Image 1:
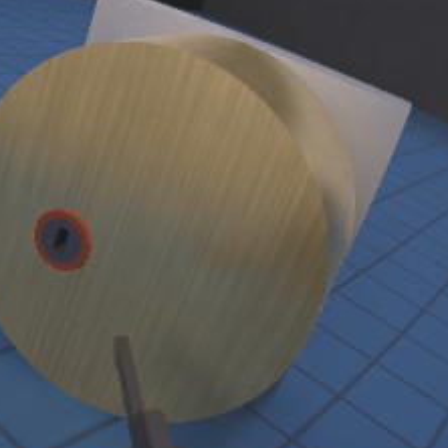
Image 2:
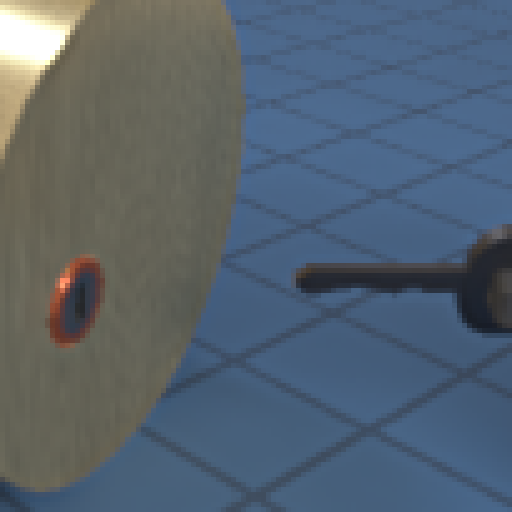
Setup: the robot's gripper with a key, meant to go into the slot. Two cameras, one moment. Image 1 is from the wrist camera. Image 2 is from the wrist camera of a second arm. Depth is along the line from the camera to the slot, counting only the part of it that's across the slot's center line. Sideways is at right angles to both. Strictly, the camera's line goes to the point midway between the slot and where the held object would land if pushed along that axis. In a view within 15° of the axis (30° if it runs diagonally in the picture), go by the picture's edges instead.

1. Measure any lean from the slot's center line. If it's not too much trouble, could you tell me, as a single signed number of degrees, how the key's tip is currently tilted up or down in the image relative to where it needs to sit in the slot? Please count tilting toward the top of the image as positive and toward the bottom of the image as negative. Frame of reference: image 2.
-17°
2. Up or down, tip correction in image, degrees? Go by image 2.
Up 17°
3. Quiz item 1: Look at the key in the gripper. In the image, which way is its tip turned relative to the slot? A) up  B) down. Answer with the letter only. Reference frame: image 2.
B
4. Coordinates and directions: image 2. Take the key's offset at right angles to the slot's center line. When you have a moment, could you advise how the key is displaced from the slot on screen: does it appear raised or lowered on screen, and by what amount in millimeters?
Raised, 16 mm
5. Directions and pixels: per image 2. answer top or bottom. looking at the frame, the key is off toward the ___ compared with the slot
top
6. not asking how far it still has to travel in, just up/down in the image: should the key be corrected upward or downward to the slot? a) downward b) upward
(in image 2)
a
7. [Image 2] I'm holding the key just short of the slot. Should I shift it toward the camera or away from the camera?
I should shift it toward the camera.
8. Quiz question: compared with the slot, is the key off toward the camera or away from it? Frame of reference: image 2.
Away from it
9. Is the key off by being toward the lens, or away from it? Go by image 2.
Away from the lens, 28 mm.
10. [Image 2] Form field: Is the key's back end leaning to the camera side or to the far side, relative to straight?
The back end leans 30° to the far side.
